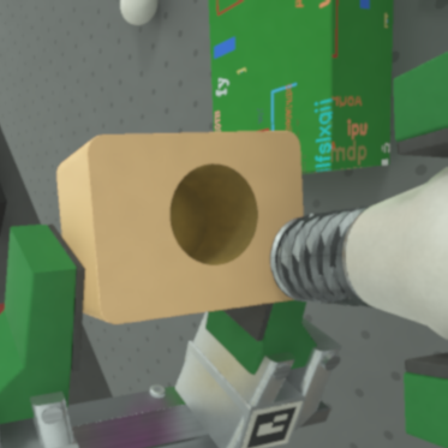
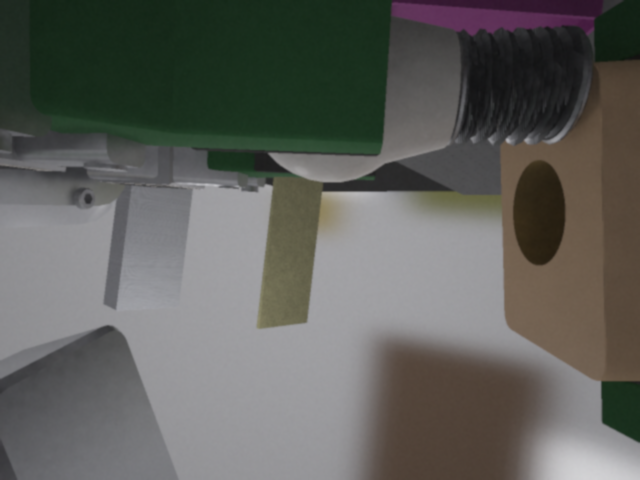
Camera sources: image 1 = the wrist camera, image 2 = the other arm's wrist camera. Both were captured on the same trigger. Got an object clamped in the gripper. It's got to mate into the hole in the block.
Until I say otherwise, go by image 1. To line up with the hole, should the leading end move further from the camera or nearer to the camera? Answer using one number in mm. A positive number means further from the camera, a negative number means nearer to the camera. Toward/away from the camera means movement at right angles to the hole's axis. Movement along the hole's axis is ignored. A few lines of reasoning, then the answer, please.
Image 1: leading end at (302, 258), hole at (215, 214)
Image 2: leading end at (562, 87), hole at (535, 213)
Let g be the gap along the axis, d the offset away from image 1's camera, and s the offset downward in image 1
s ≈ 9.4 mm
In image 1 it looks 14.9 mm out along the axis: 0.56 g + 0.82 d - 0.08 s = 14.9
In image 2 it looks -3.6 mm out along the axis: 0.9 g - 0.43 s = -3.6
Solving: g = 0.5 mm, d = 18.8 mm
=> -18.8
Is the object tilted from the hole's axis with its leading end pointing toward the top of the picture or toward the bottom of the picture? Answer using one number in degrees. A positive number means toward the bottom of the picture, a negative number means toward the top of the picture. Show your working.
Leading end at (302, 258)
20 mm back along its center line: (406, 255)
If it were straight, that would be at (403, 258)
The difference has a component of 3.1 px toward the top of the picture
At about 6.53 px/mm, that's 3.1 / 6.53 = 0.5 mm
Its back end leans asin(0.5 / 20) = 1° that way, so its leading end points toward the bottom of the picture
=> 1
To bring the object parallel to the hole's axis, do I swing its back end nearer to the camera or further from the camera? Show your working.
If it were straight, the object would be seen about 43° from end-on
It's seen about 45° from end-on
Its back end leans 45 - 43 = 2° further from the camera, so its leading end points nearer to the camera
=> nearer
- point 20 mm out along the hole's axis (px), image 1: (298, 201)
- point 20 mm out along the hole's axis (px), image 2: (420, 217)
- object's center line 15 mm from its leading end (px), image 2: (459, 91)
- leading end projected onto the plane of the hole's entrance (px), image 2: (565, 87)
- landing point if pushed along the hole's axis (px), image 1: (300, 258)
